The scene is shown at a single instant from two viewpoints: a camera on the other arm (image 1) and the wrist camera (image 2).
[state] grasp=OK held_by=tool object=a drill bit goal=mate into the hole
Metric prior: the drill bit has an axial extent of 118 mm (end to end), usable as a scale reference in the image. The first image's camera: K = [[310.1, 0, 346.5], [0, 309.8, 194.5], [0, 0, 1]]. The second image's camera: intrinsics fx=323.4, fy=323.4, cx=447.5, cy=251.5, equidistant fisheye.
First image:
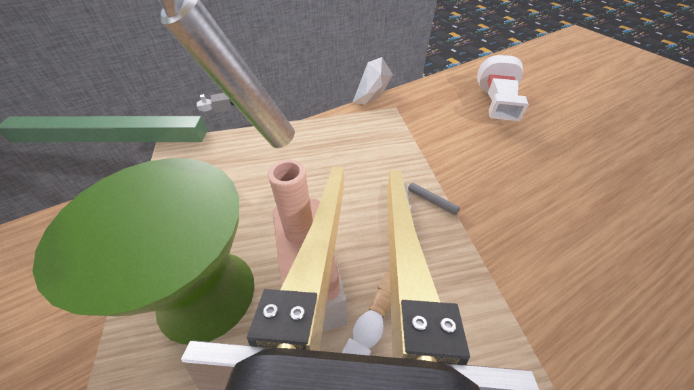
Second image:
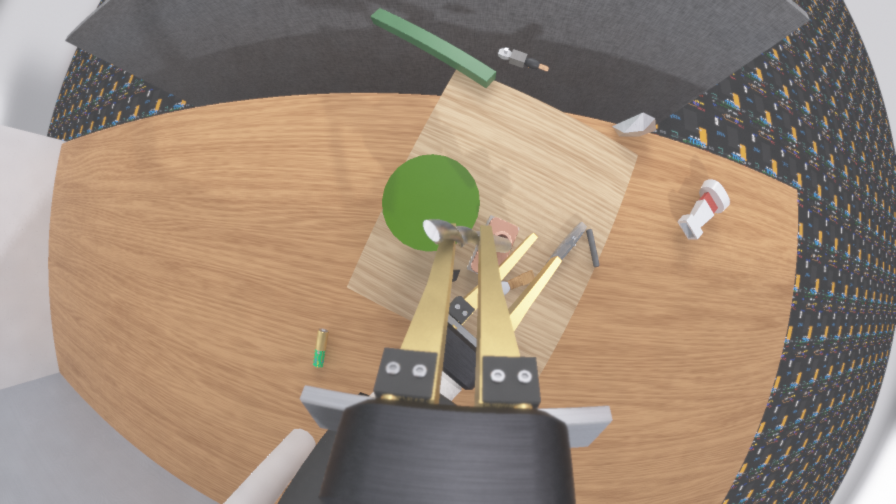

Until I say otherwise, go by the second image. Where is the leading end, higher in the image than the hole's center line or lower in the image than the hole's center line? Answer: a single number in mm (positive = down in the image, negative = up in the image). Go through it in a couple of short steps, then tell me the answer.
Leading end at (505, 245), hole at (502, 241)
Gap along the axis ≈ 21.2 mm
Pushed straight in, it lands at (502, 245)
Its miss has a component of 4.8 px down in the image
Scale that way ≈ 1.22 px/mm
Offset = 4.8 / 1.22 = 3.9 mm
=> 3.9

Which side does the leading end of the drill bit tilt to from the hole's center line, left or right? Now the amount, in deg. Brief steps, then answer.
Leading end at (505, 245)
50 mm back along its center line: (483, 241)
If it were straight, that would be at (514, 244)
The difference has a component of 30.3 px left
At about 1.64 px/mm, that's 30.3 / 1.64 = 18.5 mm
Its rear end leans asin(18.5 / 50) = 22° that way, so its leading end points right
=> Right, 22°

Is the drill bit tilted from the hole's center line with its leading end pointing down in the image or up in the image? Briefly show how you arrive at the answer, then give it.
Leading end at (505, 245)
50 mm back along its center line: (483, 241)
If it were straight, that would be at (514, 244)
The difference has a component of 3.3 px up in the image
At about 1.66 px/mm, that's 3.3 / 1.66 = 2.0 mm
Its rear end leans asin(2.0 / 50) = 2° that way, so its leading end points down in the image
=> Down

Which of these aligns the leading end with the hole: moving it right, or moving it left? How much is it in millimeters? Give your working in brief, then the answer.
Leading end at (505, 245), hole at (502, 241)
Gap along the axis ≈ 21.2 mm
Pushed straight in, it lands at (502, 245)
Its miss has a component of 0.0 px right
Scale that way ≈ 1.21 px/mm
Offset = 0.0 / 1.21 = 0.0 mm
=> 0.0 mm
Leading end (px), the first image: (283, 138)
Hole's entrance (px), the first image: (286, 171)
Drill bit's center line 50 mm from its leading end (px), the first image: (185, 16)
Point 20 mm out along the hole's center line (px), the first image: (278, 135)
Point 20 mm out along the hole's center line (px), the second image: (504, 240)
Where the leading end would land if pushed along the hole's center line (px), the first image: (291, 176)

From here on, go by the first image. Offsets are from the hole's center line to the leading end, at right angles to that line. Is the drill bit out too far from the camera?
No

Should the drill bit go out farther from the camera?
Yes

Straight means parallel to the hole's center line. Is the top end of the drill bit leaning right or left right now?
Left

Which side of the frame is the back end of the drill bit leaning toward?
Left

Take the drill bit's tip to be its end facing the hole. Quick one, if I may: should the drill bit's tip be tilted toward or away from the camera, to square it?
Toward

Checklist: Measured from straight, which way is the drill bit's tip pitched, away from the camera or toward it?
The tip is pitched 7° away from the camera.
